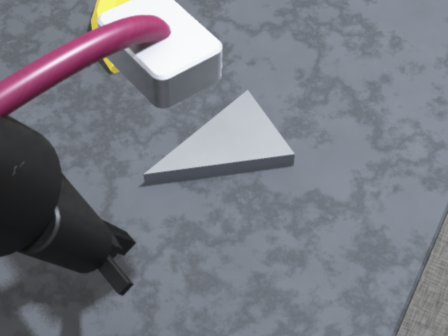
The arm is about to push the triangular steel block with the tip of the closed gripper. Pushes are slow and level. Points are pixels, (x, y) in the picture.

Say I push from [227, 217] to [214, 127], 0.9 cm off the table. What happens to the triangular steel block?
It slides, and turns clockwise by about 35° (seen from above).
